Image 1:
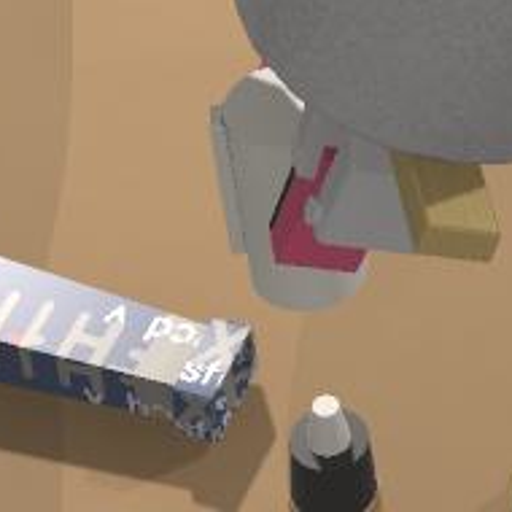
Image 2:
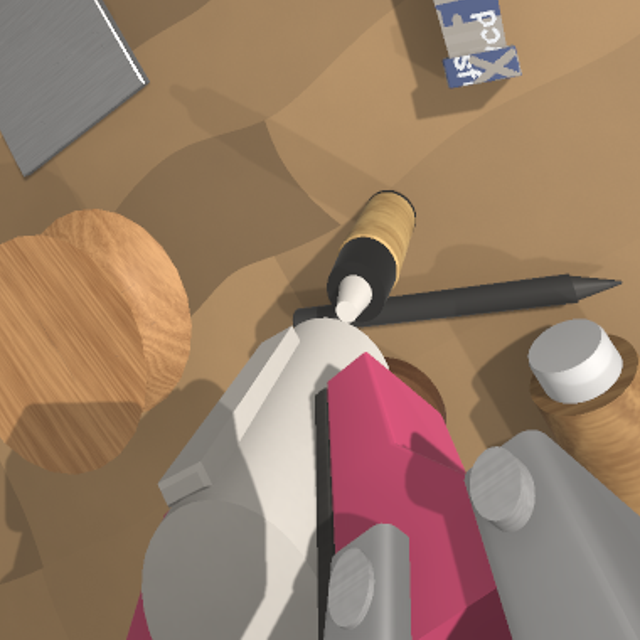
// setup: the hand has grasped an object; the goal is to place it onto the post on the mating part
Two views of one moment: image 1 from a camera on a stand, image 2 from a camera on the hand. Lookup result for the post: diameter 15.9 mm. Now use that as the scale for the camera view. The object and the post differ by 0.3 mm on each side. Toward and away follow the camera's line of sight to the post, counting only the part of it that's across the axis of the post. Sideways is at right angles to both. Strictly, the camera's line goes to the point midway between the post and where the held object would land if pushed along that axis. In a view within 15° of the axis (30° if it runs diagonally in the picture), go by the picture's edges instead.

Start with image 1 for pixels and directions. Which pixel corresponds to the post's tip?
(325, 405)
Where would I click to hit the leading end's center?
(309, 269)
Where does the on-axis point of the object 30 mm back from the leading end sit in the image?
(289, 142)
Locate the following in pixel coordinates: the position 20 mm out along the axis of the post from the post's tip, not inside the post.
(318, 330)
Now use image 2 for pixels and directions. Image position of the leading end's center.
(332, 380)
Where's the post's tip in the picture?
(346, 311)
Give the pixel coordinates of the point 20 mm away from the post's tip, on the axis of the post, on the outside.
(320, 367)
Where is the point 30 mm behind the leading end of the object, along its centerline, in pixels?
(265, 538)
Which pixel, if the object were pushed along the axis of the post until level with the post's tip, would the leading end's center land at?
(366, 295)
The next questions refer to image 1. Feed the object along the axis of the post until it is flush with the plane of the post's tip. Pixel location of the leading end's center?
(320, 378)
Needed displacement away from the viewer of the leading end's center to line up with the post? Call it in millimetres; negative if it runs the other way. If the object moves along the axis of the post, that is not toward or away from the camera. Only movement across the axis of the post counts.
-6.3
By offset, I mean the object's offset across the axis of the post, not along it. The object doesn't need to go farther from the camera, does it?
No, it doesn't.
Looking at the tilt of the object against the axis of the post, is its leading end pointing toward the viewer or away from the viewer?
Toward
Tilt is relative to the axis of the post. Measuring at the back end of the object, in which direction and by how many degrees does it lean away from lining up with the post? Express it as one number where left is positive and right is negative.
+2°
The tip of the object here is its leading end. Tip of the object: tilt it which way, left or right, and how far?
2° to the left
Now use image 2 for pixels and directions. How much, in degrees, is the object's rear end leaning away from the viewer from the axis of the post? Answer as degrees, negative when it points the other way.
-4
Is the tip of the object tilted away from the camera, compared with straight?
Yes
